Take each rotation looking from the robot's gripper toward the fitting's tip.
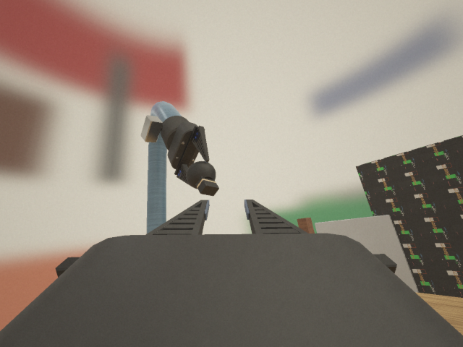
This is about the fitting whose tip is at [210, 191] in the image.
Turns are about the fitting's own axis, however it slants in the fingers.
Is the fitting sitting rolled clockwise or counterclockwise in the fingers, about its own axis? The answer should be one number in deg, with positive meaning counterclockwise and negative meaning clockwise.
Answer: 8
